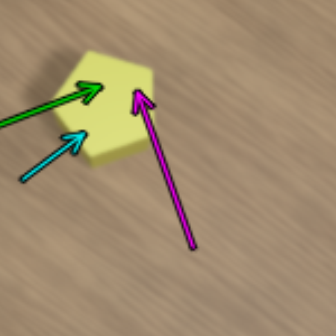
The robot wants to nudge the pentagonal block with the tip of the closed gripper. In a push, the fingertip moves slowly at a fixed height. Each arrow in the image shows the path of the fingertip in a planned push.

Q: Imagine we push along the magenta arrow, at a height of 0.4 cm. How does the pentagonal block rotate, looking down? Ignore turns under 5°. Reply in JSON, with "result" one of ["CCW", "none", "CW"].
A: {"result": "CCW"}
